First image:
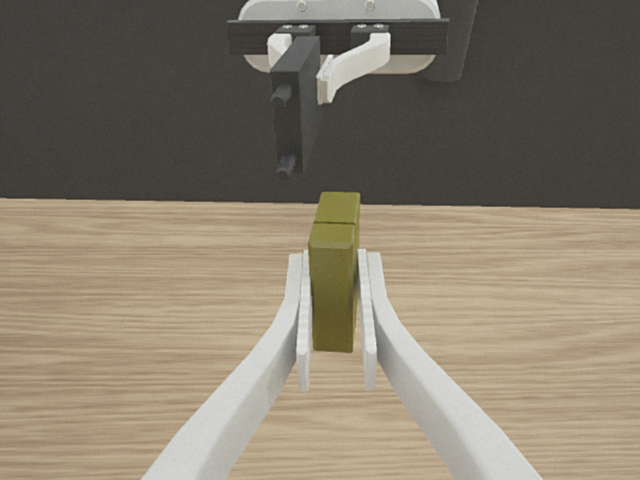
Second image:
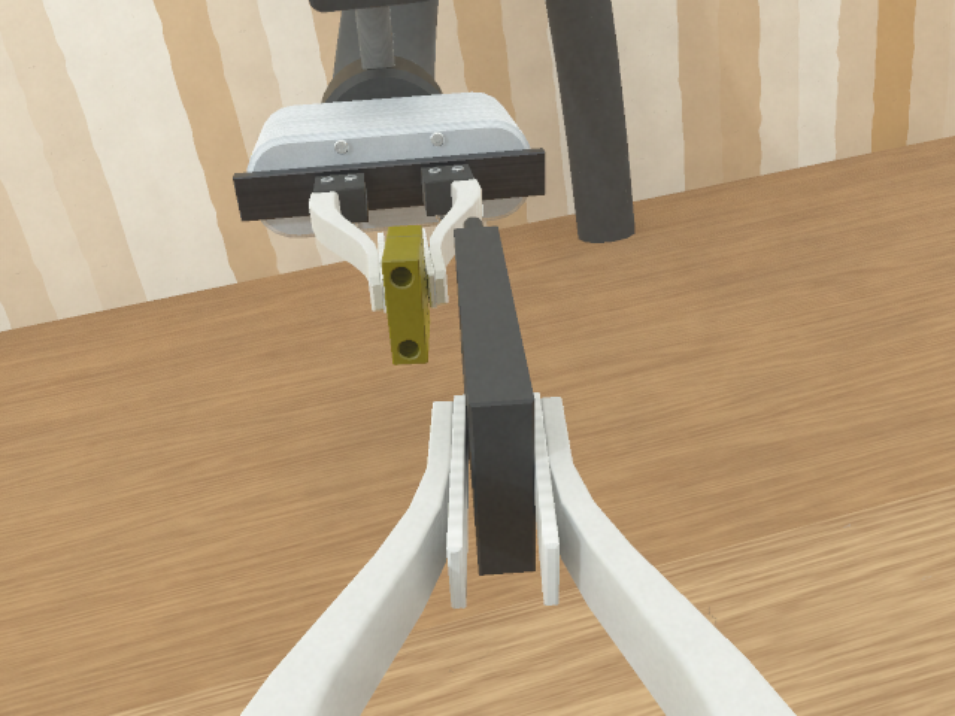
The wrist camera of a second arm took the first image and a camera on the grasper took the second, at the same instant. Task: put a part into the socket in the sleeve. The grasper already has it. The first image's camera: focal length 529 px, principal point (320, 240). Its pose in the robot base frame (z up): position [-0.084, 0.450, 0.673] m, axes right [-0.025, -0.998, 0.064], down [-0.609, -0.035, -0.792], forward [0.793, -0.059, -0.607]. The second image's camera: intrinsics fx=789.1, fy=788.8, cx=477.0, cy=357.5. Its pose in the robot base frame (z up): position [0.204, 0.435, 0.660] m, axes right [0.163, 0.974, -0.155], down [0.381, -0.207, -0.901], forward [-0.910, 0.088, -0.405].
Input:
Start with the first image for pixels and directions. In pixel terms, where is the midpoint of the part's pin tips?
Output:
(280, 140)
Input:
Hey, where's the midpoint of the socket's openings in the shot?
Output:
(341, 244)
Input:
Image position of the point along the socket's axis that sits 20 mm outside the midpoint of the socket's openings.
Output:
(347, 207)
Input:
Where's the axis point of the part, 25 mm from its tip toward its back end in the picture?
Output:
(293, 113)
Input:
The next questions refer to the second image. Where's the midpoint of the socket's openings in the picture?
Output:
(405, 314)
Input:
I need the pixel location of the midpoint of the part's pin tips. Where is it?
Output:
(475, 269)
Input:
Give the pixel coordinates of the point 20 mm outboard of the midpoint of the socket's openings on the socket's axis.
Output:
(400, 354)
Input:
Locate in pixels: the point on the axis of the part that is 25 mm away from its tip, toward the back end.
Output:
(482, 325)
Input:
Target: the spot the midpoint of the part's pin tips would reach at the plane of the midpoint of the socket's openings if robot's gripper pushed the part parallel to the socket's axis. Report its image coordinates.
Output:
(473, 235)
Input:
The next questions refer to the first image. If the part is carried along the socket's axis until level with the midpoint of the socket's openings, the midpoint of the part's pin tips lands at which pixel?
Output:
(264, 169)
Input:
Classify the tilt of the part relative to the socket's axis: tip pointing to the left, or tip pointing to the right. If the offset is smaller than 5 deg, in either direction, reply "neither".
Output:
neither
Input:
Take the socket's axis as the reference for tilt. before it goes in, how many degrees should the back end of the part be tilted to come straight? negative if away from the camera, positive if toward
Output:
+2°
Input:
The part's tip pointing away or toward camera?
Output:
toward
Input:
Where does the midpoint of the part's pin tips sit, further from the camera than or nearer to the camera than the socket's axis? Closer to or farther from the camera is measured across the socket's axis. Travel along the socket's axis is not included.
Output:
nearer
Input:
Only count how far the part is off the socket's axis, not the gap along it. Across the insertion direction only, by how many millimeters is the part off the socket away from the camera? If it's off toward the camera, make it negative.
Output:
-13.1 mm
